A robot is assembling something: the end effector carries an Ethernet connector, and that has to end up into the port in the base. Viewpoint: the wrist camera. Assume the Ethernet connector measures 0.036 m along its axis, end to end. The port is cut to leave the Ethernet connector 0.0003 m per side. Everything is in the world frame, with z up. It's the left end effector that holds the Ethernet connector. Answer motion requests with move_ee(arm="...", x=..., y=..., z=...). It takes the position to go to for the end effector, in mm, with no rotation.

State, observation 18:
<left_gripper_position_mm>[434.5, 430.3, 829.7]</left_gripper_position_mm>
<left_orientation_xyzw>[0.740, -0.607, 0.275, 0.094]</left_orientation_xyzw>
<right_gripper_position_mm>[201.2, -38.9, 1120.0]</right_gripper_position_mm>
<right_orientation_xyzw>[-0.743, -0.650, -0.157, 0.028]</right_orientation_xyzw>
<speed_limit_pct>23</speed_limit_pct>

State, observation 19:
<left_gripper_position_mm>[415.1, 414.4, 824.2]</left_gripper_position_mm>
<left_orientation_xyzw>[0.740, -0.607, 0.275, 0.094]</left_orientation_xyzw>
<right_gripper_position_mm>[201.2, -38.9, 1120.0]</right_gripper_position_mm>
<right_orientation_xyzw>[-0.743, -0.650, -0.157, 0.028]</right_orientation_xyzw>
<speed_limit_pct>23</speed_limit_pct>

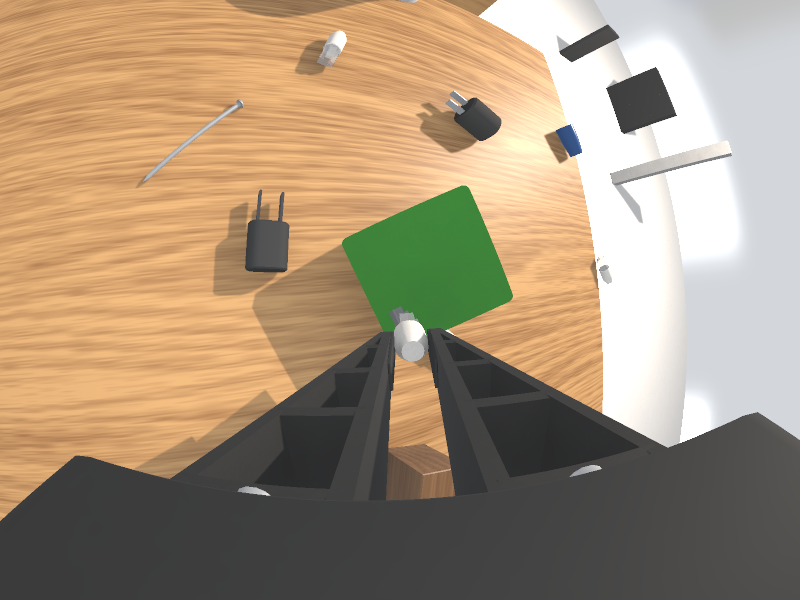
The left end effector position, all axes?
[415.1, 414.4, 824.2]
